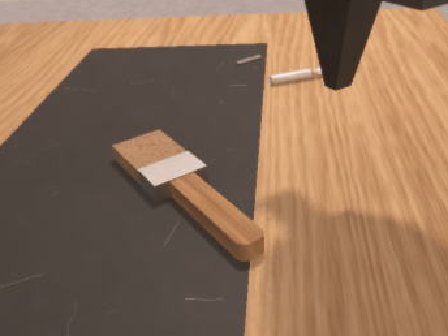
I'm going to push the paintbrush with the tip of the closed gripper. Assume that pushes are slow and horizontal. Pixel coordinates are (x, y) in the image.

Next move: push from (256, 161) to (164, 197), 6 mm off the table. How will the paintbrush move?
It slides, and turns clockwise by about 25° (seen from above).
